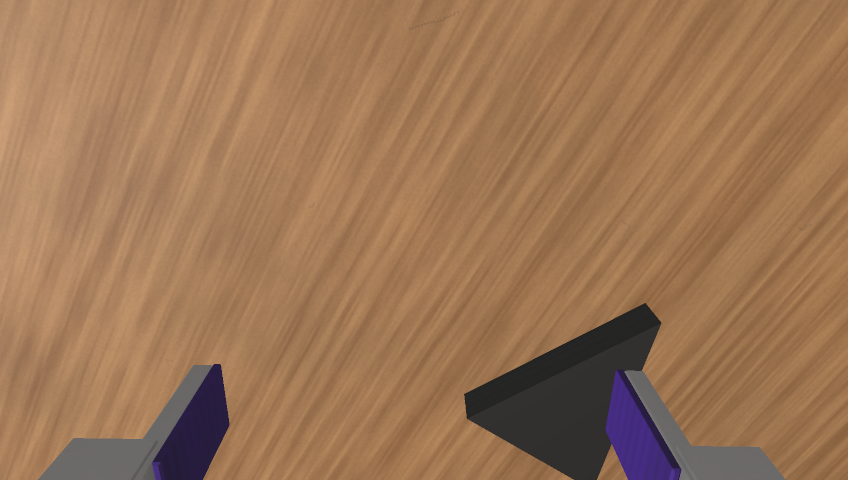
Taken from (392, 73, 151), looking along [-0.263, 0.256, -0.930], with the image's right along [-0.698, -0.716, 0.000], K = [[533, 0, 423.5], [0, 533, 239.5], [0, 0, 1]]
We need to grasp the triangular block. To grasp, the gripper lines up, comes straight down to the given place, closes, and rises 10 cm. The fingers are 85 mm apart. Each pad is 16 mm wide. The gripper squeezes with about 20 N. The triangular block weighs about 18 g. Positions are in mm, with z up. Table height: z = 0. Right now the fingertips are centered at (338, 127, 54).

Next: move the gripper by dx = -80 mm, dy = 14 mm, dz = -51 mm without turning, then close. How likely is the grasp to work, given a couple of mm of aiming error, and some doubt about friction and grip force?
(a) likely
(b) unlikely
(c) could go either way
c
